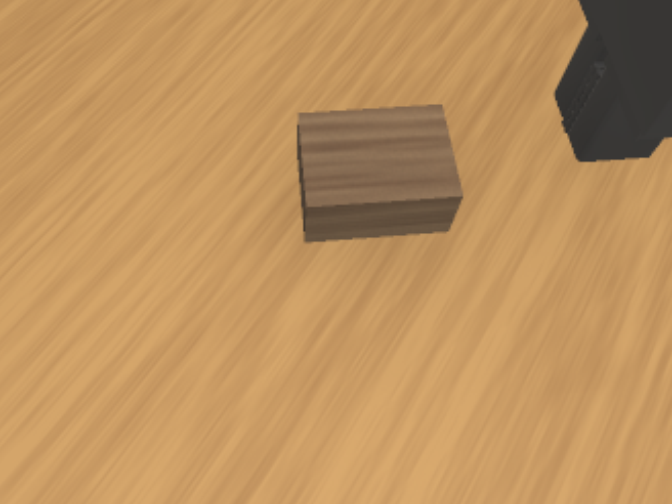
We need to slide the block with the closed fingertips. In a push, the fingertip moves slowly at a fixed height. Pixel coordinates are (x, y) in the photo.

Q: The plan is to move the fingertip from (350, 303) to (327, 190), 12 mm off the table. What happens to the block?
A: It slides, and turns clockwise by about 25° (seen from above).
